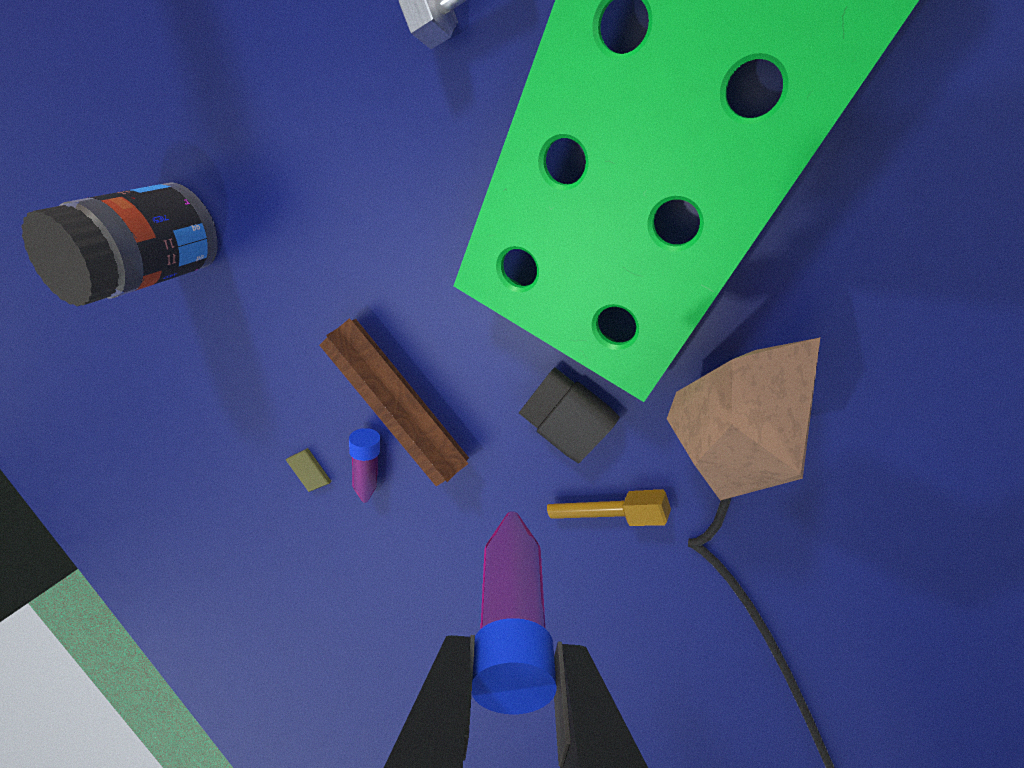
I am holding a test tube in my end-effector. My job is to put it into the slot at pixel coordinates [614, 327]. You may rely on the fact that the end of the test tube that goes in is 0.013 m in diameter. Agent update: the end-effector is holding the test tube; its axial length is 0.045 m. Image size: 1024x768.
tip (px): (512, 516)
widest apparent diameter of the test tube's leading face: 13 px
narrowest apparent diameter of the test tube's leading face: 10 px
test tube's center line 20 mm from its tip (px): (512, 580)
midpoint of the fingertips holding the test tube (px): (514, 650)
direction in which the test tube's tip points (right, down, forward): [0.00, -0.50, 0.87]
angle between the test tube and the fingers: 0 degrees
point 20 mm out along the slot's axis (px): (597, 350)
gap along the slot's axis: 83.0 mm
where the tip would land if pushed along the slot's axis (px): (608, 373)
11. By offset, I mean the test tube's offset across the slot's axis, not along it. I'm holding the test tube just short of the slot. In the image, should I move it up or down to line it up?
up
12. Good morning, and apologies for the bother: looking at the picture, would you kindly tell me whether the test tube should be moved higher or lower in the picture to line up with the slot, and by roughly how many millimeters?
Higher, by 18.3 mm
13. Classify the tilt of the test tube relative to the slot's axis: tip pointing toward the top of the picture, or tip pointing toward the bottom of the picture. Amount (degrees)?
1 degree up
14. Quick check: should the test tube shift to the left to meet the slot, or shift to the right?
It should shift to the right.
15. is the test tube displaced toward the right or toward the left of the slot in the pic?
toward the left
